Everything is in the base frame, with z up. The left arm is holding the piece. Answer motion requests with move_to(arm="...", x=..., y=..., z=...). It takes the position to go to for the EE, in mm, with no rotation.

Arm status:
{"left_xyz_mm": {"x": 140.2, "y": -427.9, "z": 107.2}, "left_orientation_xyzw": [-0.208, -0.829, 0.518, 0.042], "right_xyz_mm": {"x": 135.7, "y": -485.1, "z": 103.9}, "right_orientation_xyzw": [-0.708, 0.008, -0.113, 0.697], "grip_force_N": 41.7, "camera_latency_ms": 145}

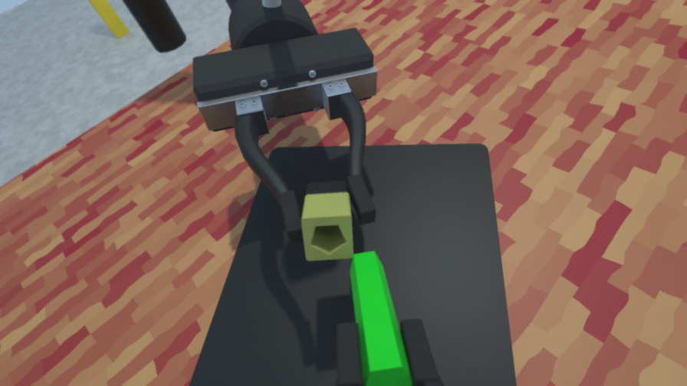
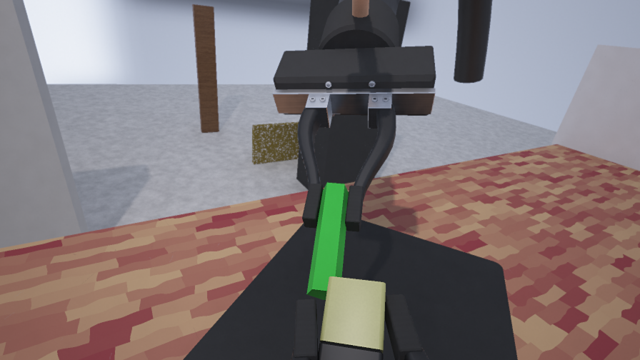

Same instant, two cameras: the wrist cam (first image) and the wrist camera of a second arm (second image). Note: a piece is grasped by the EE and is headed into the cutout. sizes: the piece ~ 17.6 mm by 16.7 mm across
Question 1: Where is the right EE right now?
{"x": 135.7, "y": -485.1, "z": 103.9}
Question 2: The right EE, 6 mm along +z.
move_to(arm="right", x=135.7, y=-485.1, z=109.9)
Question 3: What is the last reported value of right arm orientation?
[-0.708, 0.008, -0.113, 0.697]
